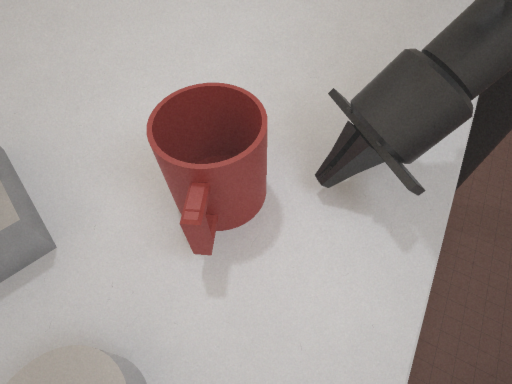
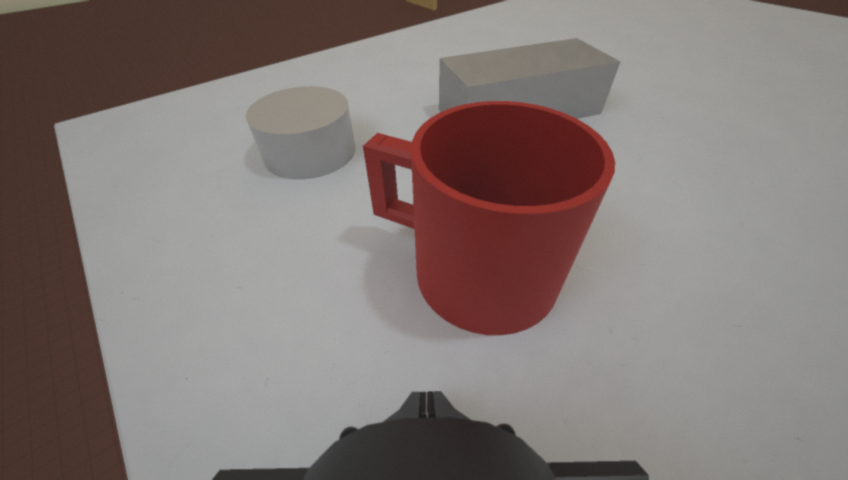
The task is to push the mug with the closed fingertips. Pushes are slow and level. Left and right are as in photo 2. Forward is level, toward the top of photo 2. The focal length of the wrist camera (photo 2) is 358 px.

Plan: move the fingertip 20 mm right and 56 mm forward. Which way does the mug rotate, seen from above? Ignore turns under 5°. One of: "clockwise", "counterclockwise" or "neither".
neither

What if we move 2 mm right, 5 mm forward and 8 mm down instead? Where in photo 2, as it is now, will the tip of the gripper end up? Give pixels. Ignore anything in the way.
[430, 398]
